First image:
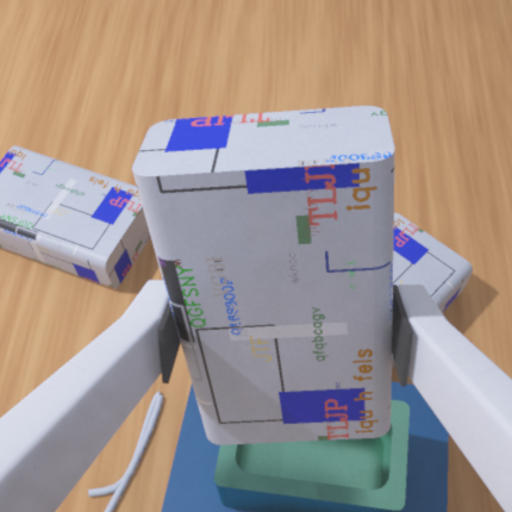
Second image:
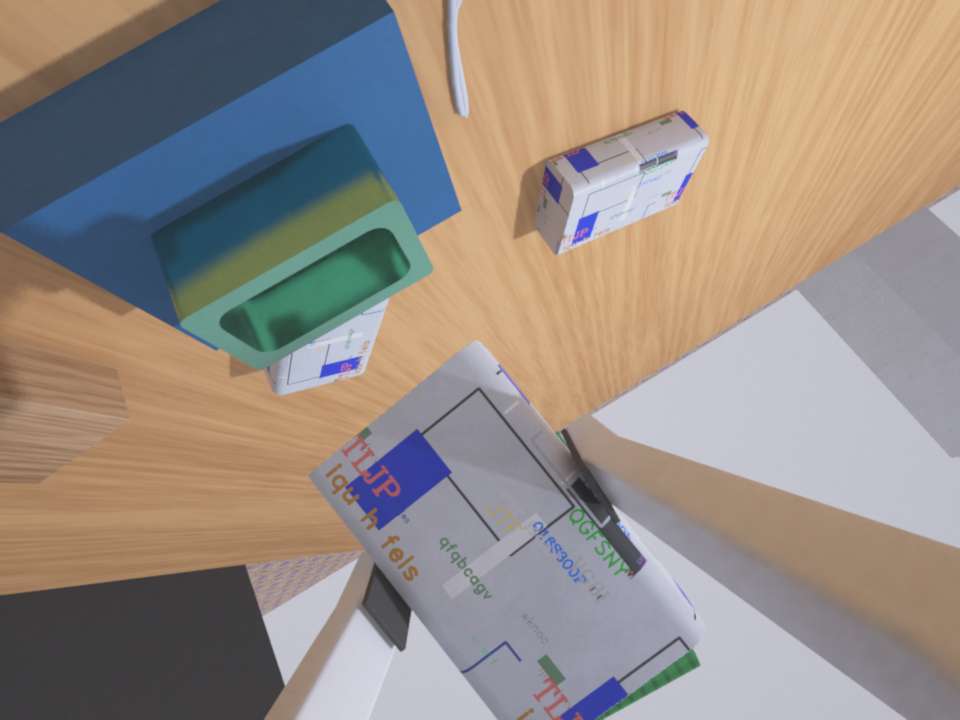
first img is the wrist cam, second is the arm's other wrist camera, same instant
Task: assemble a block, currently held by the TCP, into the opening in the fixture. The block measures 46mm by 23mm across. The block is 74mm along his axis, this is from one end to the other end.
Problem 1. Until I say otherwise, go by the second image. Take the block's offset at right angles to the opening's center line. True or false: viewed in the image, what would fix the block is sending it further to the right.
False
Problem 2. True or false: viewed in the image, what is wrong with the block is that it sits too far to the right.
True
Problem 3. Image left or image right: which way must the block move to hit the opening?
Image left
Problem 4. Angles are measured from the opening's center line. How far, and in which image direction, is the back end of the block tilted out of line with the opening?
12° to the right
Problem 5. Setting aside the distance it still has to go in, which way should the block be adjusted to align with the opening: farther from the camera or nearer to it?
Farther
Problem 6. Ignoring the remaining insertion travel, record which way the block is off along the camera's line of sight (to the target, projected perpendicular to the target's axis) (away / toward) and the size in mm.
Toward, 5.1 mm
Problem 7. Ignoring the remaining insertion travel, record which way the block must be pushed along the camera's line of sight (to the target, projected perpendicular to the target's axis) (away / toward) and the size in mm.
Away, 5.1 mm
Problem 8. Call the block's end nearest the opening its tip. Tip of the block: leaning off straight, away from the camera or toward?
Toward
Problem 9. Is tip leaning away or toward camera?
toward
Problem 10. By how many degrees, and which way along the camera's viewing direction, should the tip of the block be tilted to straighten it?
17° away from the camera
